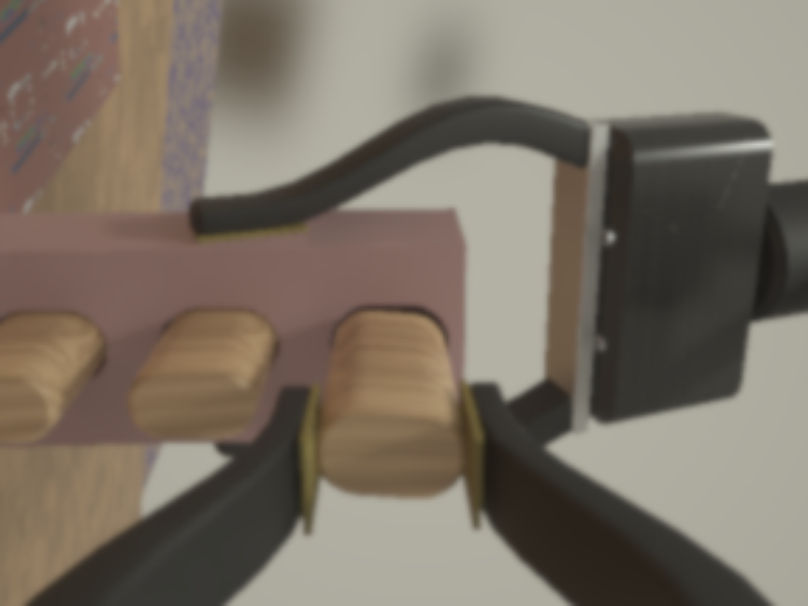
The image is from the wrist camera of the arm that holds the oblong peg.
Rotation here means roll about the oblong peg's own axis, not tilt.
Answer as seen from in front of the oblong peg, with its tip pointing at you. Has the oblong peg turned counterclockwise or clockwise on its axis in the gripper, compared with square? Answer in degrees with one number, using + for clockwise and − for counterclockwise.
-6
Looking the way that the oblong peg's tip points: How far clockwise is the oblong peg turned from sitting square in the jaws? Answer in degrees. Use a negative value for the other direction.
6
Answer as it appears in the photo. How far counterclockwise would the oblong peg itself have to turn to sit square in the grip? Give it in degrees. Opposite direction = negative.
6
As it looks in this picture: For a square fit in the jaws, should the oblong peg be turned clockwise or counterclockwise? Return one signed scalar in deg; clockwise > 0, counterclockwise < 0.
-6
